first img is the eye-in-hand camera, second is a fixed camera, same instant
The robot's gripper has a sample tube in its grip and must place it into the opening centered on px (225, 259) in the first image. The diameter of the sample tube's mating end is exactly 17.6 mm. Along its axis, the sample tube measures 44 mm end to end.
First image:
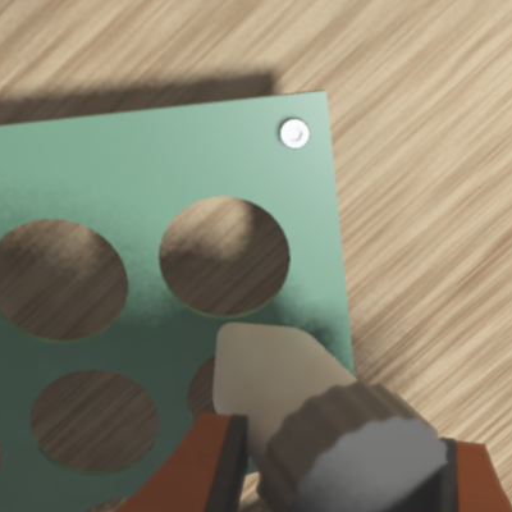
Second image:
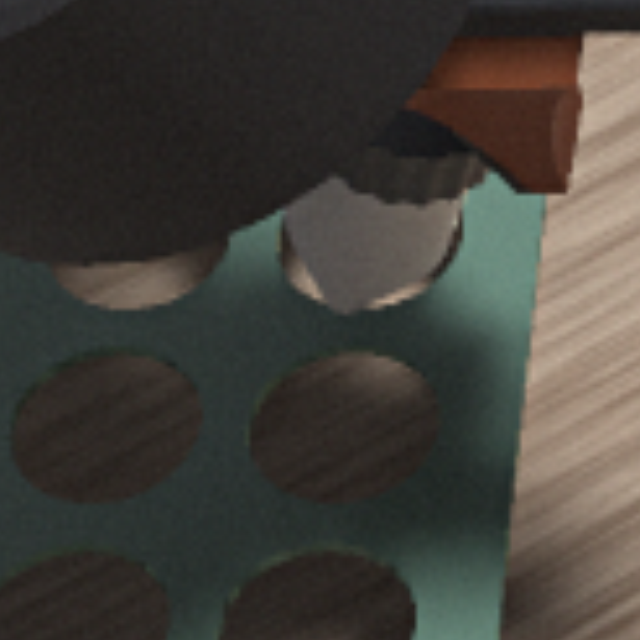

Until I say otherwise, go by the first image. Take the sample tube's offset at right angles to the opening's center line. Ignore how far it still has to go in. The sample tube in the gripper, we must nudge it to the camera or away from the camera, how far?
To the camera, 11.4 mm.
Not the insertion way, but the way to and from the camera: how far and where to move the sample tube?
11.4 mm closer to the camera
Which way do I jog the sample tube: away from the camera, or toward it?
toward
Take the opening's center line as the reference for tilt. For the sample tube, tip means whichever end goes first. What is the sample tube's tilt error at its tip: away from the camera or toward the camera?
The tip is off by 5° toward the camera.
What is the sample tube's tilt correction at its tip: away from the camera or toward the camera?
The tip needs 5° away from the camera.
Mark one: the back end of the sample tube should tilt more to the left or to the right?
left
